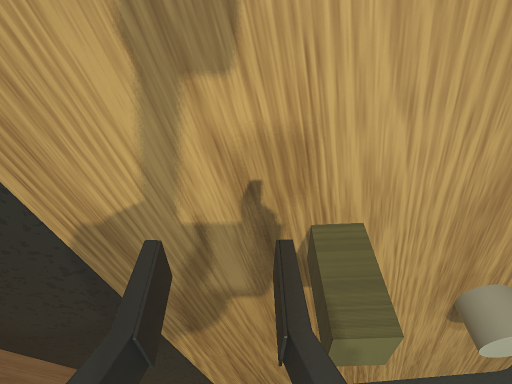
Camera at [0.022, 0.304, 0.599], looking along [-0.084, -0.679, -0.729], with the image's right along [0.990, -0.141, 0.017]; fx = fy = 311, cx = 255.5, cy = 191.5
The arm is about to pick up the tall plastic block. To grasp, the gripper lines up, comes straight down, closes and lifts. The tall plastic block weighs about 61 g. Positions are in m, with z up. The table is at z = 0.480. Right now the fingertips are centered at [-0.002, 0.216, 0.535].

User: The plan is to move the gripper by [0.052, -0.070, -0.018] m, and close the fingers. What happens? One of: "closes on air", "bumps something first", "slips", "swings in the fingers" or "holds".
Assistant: holds

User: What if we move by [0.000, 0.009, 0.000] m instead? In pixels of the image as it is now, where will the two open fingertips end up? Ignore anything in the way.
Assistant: [157, 242] and [271, 241]

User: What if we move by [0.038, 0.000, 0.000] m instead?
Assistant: [277, 248] and [386, 247]

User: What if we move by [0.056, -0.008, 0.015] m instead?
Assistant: [338, 295] and [454, 294]

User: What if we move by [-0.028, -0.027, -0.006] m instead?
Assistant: [127, 289] and [214, 288]
